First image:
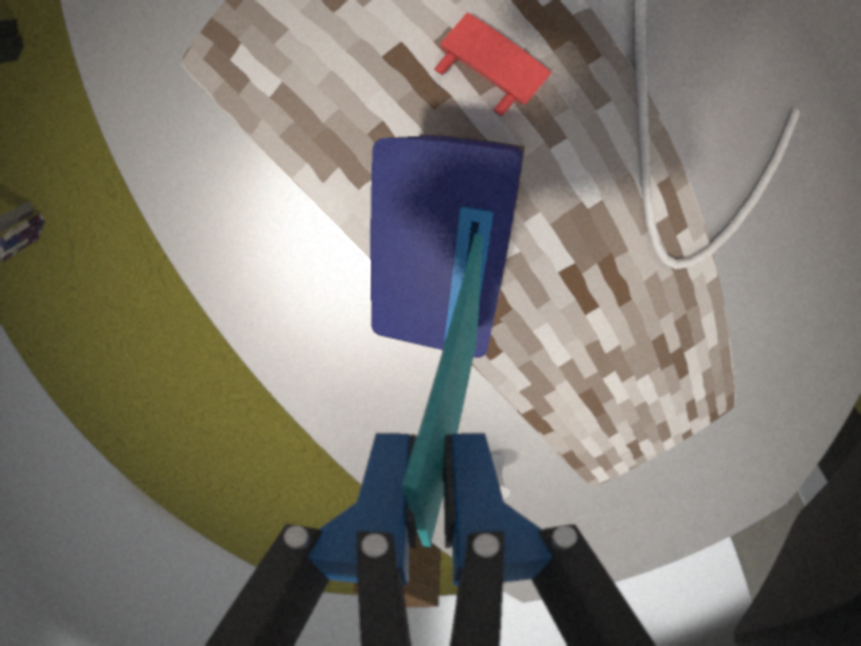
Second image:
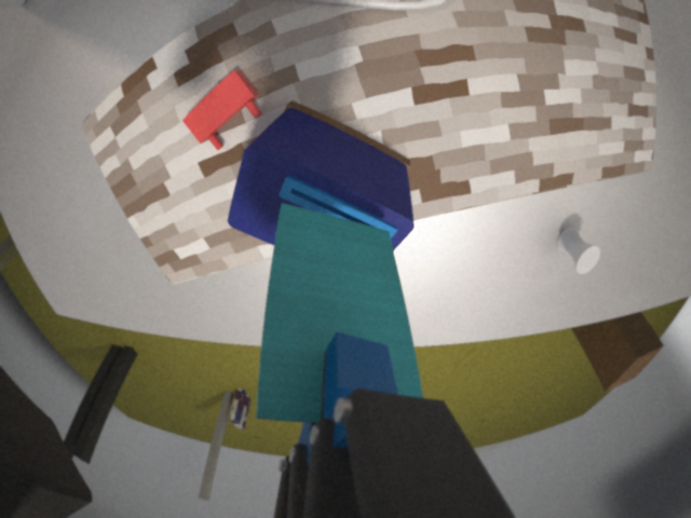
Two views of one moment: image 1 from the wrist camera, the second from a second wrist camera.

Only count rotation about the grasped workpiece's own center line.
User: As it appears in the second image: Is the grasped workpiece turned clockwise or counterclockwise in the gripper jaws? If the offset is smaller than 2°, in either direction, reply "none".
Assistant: counterclockwise
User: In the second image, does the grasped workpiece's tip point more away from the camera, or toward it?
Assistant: away
